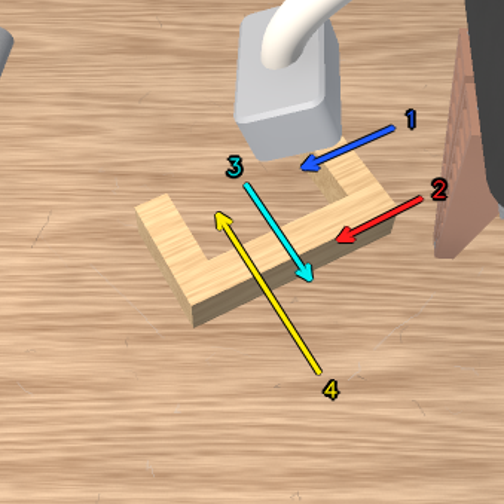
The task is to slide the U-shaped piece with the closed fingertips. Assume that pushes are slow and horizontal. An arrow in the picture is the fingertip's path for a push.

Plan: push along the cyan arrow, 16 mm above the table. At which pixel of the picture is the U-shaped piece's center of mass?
[274, 233]

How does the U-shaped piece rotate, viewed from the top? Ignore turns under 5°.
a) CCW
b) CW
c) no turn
c
